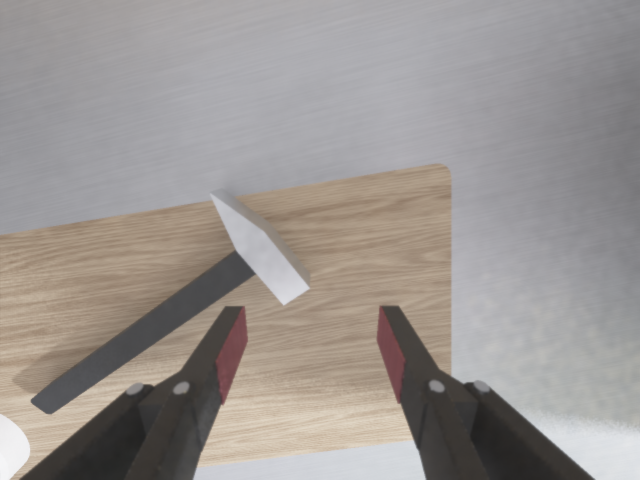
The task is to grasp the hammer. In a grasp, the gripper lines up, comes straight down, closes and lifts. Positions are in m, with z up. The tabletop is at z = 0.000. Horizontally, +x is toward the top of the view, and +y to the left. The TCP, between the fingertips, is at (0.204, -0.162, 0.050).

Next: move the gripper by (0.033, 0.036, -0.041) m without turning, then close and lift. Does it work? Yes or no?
Yes

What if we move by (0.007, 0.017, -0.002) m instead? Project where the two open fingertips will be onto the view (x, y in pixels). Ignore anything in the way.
(215, 309) and (347, 309)

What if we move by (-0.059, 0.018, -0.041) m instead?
(244, 356) and (337, 355)

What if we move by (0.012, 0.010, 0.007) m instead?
(220, 311) and (362, 311)
